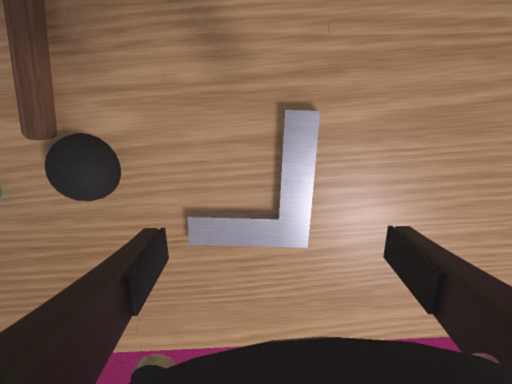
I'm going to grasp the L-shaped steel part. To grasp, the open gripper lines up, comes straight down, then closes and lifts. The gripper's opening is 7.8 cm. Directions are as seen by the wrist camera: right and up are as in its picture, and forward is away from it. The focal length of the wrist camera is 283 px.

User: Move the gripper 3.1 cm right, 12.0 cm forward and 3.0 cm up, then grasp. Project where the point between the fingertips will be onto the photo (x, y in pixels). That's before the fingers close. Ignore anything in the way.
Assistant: (305, 176)

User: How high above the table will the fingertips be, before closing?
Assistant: 0.5 cm

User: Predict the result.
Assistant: It's held firmly, and lifts cleanly.

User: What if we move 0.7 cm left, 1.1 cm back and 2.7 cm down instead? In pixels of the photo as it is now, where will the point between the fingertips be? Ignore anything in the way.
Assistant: (255, 333)

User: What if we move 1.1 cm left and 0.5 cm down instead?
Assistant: (245, 255)

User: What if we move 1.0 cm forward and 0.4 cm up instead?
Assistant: (274, 226)

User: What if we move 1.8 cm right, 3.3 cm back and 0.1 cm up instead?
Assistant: (361, 263)

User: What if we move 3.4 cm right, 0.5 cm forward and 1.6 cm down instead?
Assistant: (366, 281)

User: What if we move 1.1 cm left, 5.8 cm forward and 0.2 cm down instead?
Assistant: (249, 227)

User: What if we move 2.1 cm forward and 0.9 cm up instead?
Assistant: (272, 212)
